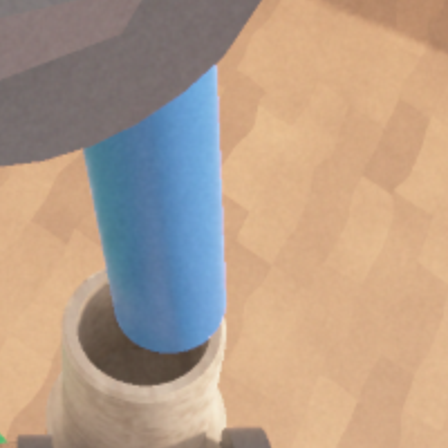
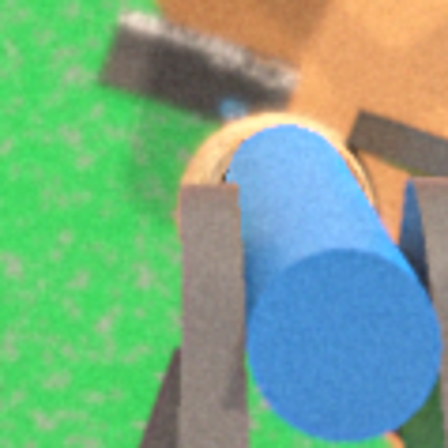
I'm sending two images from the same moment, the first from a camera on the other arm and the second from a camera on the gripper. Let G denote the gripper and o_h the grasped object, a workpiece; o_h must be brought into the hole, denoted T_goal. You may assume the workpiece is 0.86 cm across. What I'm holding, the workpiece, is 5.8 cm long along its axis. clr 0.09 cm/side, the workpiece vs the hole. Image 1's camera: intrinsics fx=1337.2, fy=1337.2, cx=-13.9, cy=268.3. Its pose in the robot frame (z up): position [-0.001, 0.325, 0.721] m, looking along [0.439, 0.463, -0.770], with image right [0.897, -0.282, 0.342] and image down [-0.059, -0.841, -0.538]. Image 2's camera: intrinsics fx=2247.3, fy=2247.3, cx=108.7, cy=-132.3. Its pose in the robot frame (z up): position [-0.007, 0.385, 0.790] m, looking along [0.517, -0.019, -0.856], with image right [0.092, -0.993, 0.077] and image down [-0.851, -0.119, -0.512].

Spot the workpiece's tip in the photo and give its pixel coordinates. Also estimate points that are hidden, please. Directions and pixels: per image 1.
(169, 302)
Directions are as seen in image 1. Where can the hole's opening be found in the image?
(143, 326)
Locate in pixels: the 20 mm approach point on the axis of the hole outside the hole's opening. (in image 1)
(157, 175)
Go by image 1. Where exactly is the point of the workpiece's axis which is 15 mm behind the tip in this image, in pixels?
(157, 200)
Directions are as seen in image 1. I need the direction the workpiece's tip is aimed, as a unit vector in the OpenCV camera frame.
[0.17, 0.48, 0.86]
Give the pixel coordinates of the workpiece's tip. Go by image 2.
(286, 185)
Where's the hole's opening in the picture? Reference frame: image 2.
(284, 215)
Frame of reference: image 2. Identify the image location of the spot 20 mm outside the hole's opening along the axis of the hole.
(296, 216)
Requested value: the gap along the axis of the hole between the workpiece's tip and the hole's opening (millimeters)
2 mm
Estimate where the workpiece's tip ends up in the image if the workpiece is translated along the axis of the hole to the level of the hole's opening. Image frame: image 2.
(285, 186)
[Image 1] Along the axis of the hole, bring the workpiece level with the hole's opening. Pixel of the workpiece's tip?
(167, 317)
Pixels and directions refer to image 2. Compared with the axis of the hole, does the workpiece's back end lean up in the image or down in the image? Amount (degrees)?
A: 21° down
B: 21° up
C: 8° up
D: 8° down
D
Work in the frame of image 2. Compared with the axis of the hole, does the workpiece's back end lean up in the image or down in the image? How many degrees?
down, 8°
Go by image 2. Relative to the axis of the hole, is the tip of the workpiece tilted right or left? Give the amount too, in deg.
0°
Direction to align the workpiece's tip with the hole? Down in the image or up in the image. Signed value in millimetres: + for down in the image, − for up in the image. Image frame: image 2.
+2
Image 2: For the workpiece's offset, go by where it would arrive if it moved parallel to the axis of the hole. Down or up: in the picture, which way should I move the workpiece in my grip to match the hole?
down
